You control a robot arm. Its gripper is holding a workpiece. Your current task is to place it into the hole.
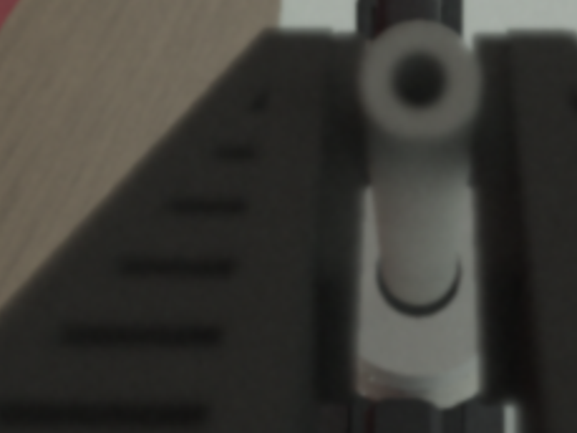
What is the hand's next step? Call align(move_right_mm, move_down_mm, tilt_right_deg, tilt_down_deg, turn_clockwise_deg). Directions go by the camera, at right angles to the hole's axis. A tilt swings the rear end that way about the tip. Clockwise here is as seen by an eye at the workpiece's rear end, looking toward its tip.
align(0.0, -0.4, 0, 0, 0)
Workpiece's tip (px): [418, 264]
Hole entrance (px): [418, 271]
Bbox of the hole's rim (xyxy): [375, 226, 461, 317]
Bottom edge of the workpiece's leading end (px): [418, 304]
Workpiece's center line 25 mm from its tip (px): [418, 219]
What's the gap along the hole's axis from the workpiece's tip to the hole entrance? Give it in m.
Can't tell exactly from nearly end-on: about 0.0000 to 0.0110 m. A side view would help.
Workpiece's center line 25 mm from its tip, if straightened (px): [419, 219]
